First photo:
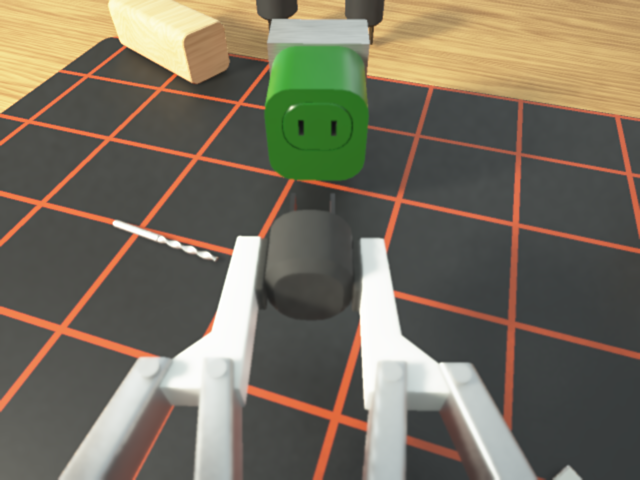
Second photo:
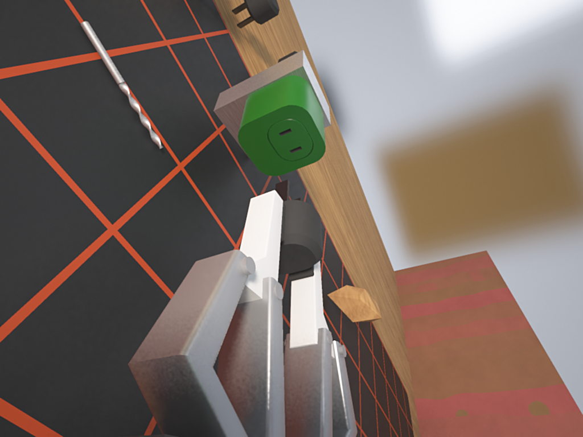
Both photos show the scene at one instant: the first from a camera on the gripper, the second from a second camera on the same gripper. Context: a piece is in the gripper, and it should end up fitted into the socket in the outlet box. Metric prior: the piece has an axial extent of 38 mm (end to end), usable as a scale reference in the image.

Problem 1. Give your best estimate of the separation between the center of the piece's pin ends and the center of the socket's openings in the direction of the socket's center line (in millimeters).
40.8 mm
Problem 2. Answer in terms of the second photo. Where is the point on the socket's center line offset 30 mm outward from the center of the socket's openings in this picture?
[289, 177]
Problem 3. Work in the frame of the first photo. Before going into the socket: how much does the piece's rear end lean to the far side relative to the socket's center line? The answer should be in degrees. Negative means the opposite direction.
0
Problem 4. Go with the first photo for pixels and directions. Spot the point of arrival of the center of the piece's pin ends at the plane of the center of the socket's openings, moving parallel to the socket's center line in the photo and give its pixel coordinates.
[316, 126]
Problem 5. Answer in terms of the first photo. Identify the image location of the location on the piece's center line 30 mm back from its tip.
[310, 273]
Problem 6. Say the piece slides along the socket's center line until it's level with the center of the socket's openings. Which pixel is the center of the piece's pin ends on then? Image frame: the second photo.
[291, 140]
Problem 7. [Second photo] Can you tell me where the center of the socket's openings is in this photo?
[290, 141]
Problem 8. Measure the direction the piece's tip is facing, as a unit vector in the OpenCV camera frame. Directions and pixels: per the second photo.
[0.02, -0.75, 0.66]
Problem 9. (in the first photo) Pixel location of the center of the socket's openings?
[317, 128]
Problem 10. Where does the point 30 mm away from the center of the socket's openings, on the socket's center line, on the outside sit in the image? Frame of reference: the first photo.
[315, 179]
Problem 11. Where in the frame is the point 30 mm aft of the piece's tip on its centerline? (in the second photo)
[286, 242]
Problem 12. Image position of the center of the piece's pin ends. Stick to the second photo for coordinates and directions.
[289, 191]
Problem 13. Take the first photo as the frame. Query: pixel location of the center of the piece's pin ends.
[313, 199]
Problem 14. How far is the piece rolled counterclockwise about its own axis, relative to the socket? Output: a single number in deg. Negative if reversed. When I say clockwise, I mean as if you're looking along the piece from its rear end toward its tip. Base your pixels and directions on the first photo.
0
